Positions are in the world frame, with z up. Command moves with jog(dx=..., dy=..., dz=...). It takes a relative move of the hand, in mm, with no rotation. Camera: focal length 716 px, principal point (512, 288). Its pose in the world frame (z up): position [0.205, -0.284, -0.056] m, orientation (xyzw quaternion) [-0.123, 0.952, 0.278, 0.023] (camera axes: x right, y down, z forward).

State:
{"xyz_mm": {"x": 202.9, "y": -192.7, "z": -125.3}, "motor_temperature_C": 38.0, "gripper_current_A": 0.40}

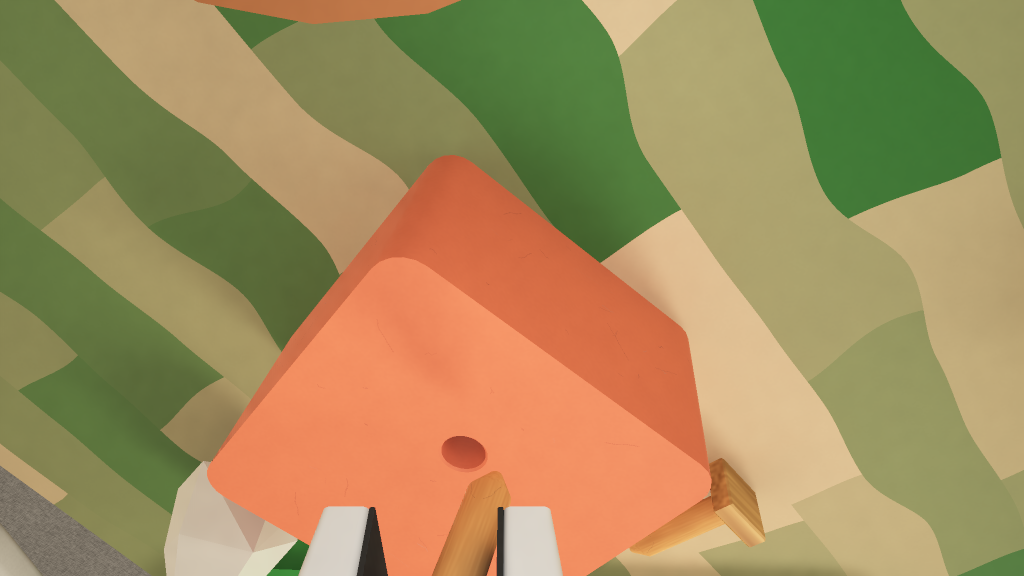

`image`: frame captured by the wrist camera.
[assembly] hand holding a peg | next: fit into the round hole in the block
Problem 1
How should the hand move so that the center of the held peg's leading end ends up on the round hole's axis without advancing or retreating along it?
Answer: jog(dx=6.1, dy=7.3, dz=0.0)

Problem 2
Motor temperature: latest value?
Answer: 38.0 C
